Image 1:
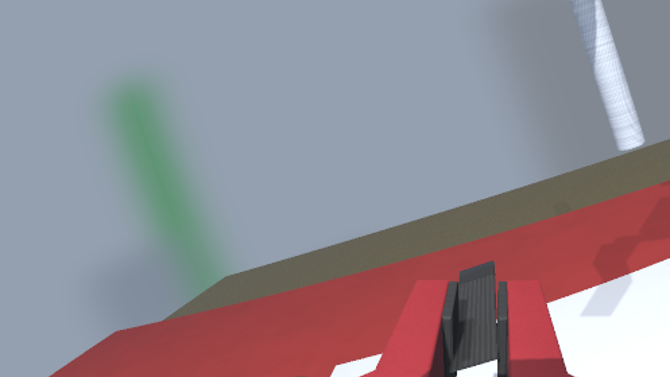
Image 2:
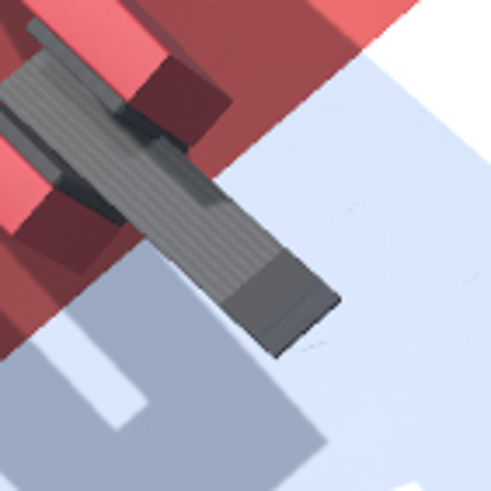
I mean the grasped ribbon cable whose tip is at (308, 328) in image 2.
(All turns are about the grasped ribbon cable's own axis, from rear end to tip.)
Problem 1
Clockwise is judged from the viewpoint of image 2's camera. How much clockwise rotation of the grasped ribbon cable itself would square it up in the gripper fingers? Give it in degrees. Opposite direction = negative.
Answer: -20

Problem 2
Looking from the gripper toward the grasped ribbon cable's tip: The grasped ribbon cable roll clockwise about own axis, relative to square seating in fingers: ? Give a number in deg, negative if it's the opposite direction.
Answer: -20

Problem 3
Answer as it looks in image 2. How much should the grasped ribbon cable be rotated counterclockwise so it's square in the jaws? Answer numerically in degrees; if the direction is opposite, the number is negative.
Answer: 20

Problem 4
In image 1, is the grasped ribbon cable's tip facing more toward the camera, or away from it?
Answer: Away

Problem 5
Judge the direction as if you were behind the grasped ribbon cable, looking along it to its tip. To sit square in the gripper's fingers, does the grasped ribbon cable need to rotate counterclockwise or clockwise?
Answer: Clockwise
